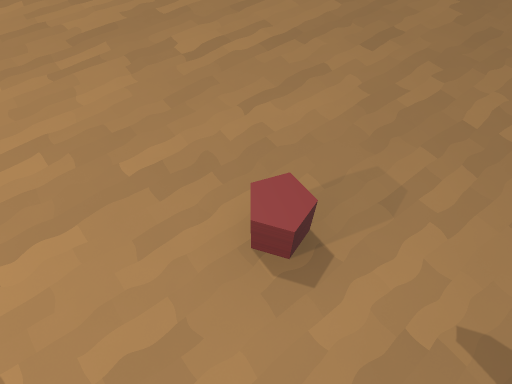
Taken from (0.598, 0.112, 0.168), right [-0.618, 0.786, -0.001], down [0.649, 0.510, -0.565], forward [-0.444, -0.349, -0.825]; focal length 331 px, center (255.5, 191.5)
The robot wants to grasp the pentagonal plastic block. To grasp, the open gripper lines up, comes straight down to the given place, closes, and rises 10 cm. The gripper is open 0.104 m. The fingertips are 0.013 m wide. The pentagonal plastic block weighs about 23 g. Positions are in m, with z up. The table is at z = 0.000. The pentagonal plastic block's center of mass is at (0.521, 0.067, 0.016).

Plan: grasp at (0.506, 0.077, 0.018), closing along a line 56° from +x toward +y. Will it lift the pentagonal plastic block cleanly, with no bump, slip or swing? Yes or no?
No
